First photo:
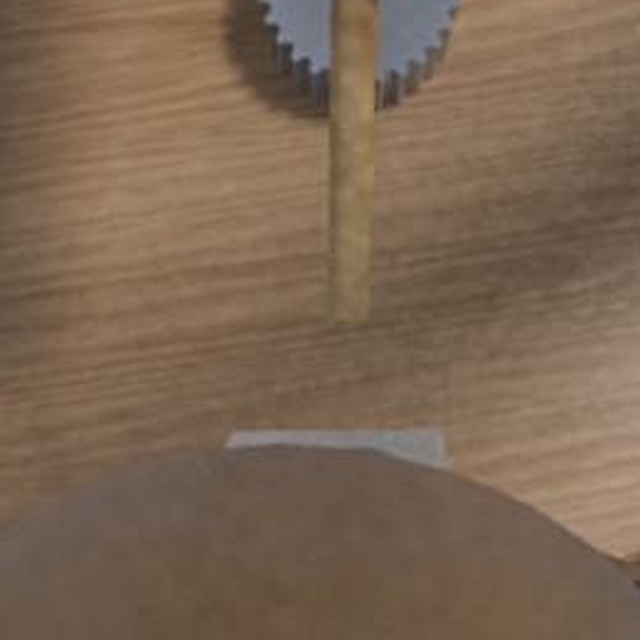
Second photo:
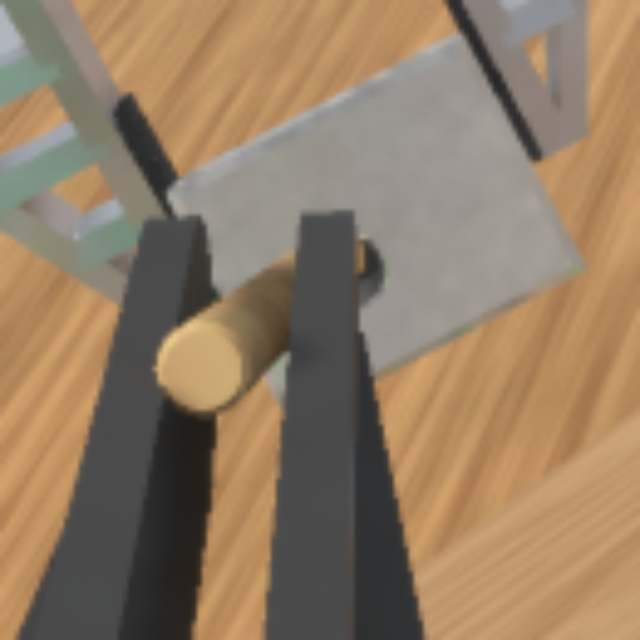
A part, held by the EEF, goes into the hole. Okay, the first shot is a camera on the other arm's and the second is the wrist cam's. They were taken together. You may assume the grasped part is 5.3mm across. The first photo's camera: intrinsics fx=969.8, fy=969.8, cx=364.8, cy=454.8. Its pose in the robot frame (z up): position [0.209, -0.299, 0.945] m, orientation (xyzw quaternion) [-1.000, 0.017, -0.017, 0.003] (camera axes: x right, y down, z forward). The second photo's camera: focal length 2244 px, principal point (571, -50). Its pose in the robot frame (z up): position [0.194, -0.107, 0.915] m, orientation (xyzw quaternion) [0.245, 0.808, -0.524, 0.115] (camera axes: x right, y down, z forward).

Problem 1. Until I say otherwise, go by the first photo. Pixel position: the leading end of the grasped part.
(347, 318)

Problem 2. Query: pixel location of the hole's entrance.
(362, 455)

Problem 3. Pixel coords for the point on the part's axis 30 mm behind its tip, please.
(352, 70)

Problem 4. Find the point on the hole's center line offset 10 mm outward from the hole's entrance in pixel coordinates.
(361, 389)

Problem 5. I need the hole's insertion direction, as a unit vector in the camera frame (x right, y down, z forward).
[0.02, 0.92, 0.40]

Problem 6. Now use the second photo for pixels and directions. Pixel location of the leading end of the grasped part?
(334, 257)

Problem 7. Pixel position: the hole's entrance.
(347, 273)

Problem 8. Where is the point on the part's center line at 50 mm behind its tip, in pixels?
(255, 324)

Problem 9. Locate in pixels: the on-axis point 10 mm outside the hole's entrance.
(344, 287)

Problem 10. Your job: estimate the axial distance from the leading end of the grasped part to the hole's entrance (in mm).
21.1 mm

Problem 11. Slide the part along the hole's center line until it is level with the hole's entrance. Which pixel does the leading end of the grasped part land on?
(341, 231)

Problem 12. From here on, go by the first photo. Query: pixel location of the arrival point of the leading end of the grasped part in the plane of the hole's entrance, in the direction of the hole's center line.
(351, 467)

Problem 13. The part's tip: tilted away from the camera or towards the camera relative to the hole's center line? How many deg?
away, 3.7 degrees

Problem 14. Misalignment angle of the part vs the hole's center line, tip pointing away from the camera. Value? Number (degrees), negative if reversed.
+3.7

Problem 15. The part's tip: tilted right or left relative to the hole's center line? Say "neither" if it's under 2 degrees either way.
left

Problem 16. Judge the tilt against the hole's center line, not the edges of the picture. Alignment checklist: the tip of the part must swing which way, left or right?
right

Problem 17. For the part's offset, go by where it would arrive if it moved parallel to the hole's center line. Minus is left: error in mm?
-1.6 mm

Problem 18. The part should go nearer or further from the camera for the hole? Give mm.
Further, 3.8 mm.

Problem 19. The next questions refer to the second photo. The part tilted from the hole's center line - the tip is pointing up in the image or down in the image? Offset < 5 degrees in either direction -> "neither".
neither
